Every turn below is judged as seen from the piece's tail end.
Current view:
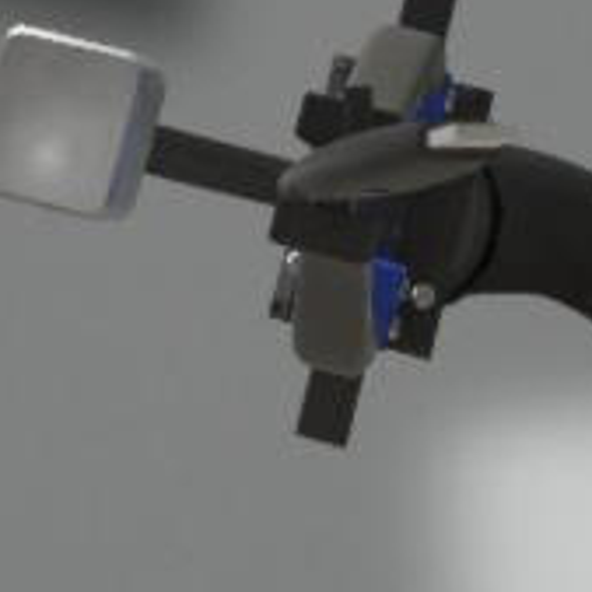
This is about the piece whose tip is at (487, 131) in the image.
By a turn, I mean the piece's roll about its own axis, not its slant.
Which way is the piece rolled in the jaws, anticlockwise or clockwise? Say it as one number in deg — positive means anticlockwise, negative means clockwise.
-14
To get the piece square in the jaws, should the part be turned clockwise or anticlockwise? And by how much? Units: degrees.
Anticlockwise, 14°
